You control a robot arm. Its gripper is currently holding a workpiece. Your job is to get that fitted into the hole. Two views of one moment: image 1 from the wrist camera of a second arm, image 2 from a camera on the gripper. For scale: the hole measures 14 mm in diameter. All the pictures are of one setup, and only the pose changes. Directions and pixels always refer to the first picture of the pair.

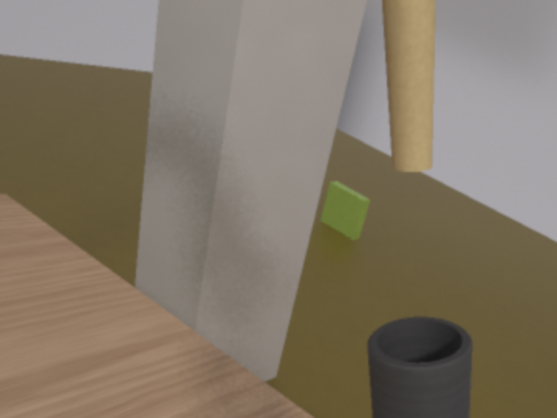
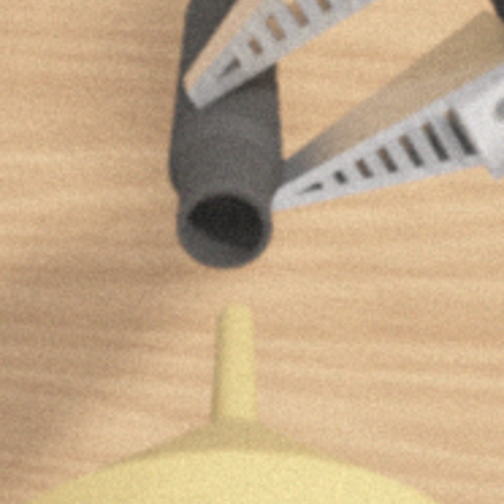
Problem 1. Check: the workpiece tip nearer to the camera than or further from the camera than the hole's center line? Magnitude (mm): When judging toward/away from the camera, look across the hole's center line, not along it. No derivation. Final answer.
nearer, 1.9 mm
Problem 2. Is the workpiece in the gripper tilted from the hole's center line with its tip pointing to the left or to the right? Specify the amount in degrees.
0.0 degrees
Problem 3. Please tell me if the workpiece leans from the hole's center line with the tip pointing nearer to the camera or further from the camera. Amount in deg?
0.0 degrees
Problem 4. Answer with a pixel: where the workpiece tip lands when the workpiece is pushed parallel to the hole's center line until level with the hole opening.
(415, 346)

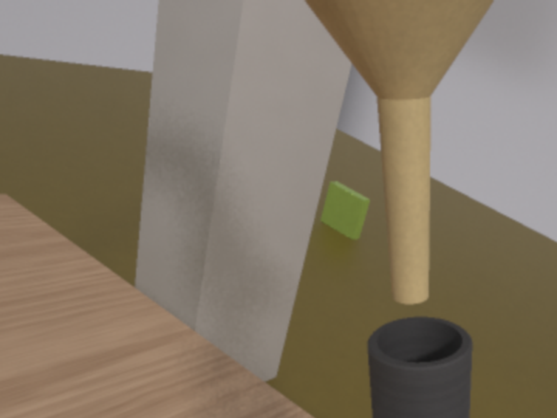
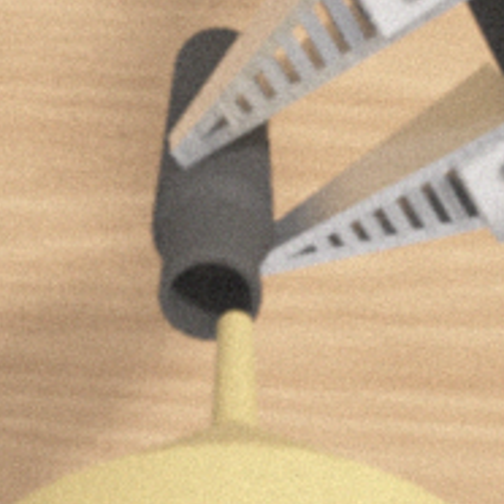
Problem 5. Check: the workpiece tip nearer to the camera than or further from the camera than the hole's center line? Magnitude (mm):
nearer, 4.2 mm
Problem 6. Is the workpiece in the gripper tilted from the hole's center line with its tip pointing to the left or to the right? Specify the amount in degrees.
right, 0.4 degrees
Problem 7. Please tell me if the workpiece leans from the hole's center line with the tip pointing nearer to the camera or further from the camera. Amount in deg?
nearer, 0.4 degrees
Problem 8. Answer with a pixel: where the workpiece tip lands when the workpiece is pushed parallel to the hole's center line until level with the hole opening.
(411, 353)

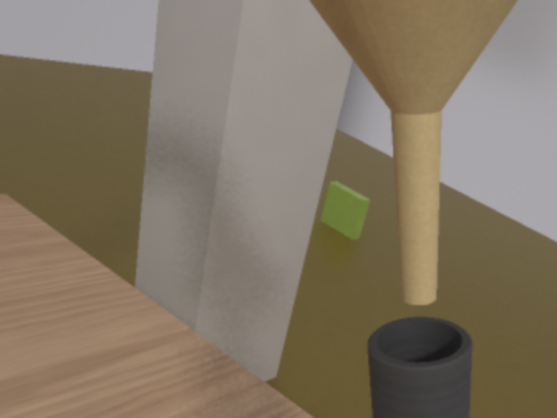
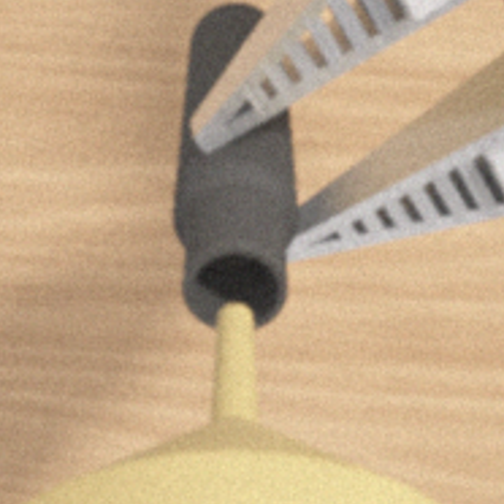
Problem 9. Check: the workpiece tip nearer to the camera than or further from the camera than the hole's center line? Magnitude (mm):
0.0 mm
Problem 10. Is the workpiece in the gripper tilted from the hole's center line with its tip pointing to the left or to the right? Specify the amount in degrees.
0.0 degrees
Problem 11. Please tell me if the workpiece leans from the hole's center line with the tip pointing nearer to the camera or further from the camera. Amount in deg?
0.0 degrees
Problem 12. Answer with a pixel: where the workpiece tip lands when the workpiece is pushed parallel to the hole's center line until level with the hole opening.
(419, 340)

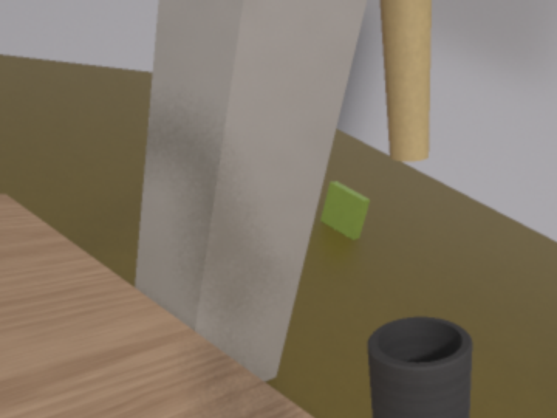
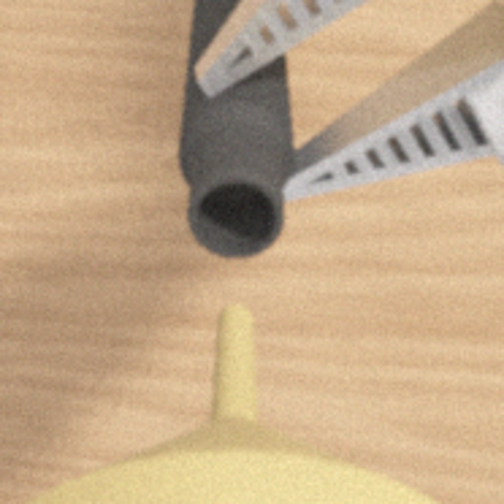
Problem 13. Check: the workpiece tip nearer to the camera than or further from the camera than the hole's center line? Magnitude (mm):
further, 0.8 mm
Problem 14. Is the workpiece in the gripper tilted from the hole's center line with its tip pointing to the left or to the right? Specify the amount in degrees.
0.0 degrees
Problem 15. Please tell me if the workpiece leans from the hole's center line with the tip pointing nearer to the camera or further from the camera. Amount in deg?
0.0 degrees
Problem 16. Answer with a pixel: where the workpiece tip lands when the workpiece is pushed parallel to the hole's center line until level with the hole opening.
(413, 337)
